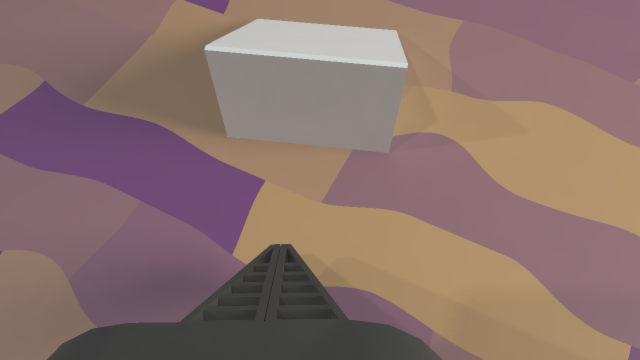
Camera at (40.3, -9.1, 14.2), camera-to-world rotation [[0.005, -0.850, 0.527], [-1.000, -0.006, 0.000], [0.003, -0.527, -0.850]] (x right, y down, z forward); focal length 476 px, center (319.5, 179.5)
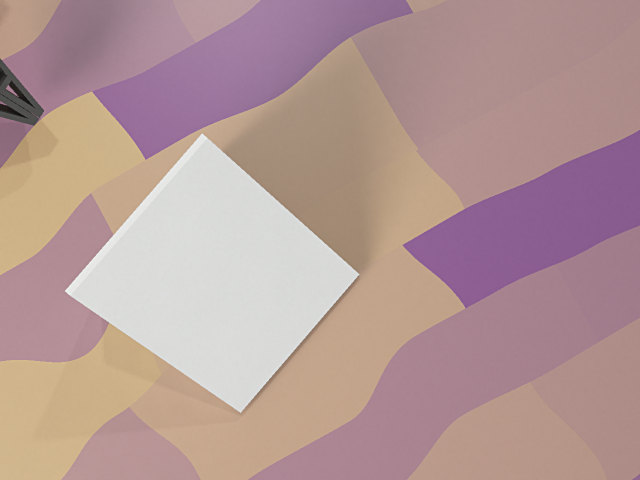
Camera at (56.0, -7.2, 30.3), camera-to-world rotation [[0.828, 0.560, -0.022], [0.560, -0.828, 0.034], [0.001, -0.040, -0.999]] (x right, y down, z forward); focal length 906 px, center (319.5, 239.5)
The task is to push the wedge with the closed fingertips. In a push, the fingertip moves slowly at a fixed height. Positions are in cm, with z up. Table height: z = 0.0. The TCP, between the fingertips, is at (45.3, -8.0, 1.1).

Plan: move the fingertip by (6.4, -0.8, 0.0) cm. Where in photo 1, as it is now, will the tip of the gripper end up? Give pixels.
(310, 101)

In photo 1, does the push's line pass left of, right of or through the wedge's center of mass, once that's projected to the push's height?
Through it

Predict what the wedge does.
It slides along with almost no turn.

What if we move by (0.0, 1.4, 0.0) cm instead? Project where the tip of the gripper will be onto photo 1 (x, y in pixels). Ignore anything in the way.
(233, 268)

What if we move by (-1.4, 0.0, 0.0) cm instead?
(279, 315)

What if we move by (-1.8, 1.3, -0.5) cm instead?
(232, 337)
